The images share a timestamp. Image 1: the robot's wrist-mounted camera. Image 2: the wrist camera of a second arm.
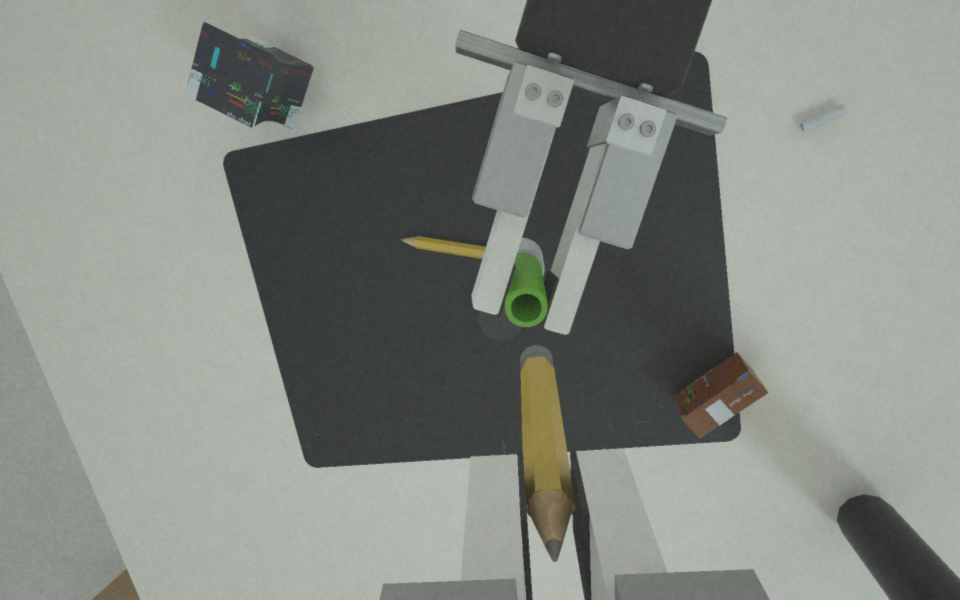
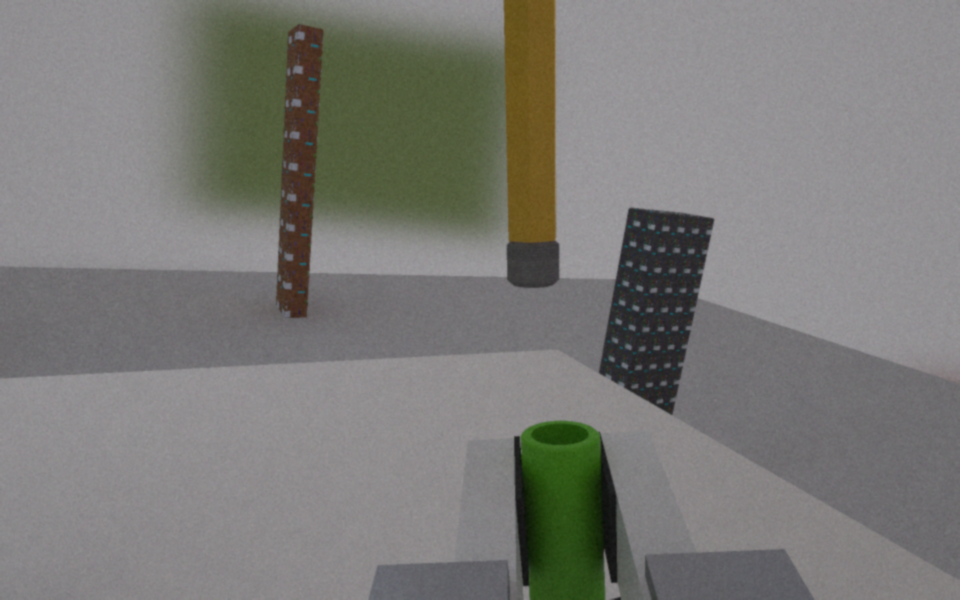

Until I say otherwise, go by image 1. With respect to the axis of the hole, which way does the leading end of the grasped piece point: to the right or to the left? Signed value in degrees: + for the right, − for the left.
0
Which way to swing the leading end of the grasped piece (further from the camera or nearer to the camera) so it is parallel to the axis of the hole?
Nearer
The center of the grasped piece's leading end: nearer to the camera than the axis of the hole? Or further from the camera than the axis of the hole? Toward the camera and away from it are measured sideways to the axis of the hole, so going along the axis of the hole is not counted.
Further
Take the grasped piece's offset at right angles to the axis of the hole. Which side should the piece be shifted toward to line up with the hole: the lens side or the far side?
the lens side
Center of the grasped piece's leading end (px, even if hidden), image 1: (536, 358)
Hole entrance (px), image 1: (526, 308)
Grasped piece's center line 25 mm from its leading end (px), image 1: (539, 394)
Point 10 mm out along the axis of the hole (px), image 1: (527, 319)
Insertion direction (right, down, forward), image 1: [0.04, -0.38, 0.92]
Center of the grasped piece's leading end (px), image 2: (533, 283)
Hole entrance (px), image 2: (559, 433)
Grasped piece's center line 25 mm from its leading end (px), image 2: (531, 155)
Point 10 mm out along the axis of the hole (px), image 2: (557, 385)
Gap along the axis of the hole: 30.0 mm
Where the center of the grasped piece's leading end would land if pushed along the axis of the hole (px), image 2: (540, 427)
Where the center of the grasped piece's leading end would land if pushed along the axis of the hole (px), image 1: (532, 320)
